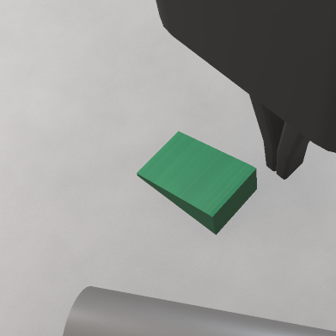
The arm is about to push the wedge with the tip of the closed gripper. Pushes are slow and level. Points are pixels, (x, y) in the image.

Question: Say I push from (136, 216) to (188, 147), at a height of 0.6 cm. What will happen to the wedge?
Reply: It slides, and turns clockwise by about 55° (seen from above).

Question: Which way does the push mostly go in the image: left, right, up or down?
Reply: up
